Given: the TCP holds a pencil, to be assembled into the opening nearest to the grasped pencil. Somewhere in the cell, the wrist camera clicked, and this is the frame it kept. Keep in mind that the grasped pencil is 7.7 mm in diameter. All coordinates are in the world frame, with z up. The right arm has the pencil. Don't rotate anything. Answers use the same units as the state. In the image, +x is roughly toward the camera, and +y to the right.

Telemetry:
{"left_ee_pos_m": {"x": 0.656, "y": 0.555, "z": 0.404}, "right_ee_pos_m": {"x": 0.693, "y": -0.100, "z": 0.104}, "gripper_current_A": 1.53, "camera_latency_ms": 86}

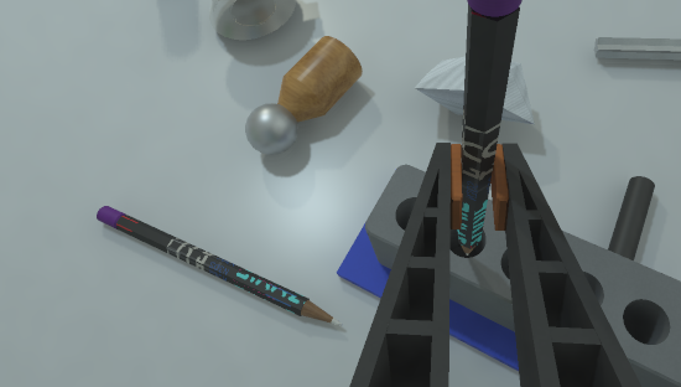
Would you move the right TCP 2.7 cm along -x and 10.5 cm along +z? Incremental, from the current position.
{"x": -0.027, "y": 0.000, "z": 0.105}
